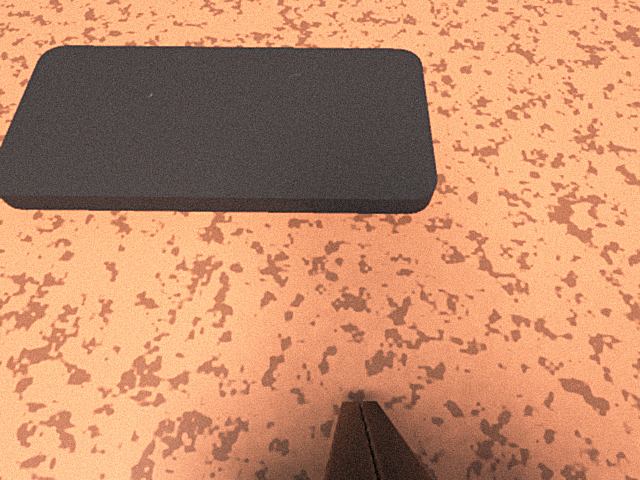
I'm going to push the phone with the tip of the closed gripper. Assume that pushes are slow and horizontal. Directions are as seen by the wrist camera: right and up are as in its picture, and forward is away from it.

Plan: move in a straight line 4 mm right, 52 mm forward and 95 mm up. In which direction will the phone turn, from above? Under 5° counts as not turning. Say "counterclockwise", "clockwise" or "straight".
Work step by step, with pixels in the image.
The push goes from (358, 428) to (357, 103).
In the image, it goes mostly up.
The center of mass is at (224, 123).
The push's line passes right of the center of mass.
Pushing up, right of the center of mass, turns it counterclockwise.
Answer: counterclockwise
